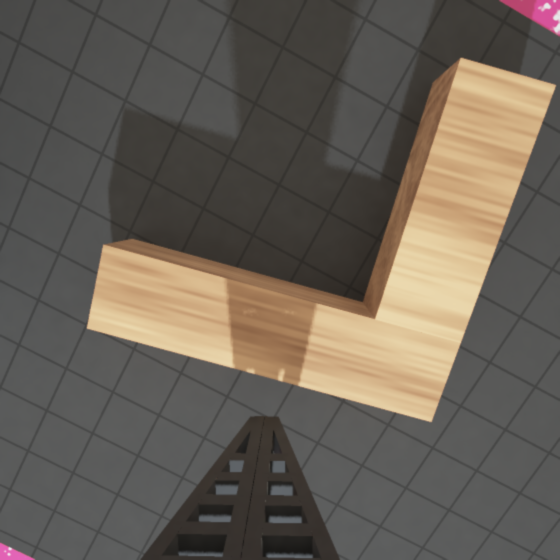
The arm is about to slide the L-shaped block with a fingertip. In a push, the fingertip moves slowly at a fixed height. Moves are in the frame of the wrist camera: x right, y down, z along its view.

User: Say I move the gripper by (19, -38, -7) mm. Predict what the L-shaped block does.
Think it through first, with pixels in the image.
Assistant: The push goes from (264, 424) to (322, 315).
In the image, it goes mostly up.
The center of mass is at (340, 279).
The push's line passes through the center of mass.
Pushing up, through the center of mass, slides it with almost no turn.
Answer: It slides along with almost no turn.
